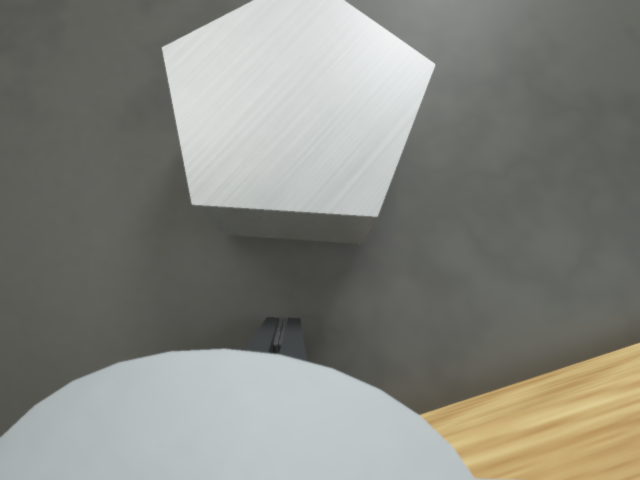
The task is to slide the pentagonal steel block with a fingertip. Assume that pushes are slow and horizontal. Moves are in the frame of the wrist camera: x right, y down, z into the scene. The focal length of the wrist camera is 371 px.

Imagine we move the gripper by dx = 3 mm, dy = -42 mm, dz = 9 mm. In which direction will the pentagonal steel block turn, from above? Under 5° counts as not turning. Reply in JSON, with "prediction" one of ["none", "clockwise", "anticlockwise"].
{"prediction": "none"}

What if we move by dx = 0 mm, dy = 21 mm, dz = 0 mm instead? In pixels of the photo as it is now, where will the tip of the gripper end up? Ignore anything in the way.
[283, 402]

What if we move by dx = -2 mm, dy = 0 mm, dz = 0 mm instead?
[278, 331]

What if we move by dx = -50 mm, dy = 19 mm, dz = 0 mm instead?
[117, 395]
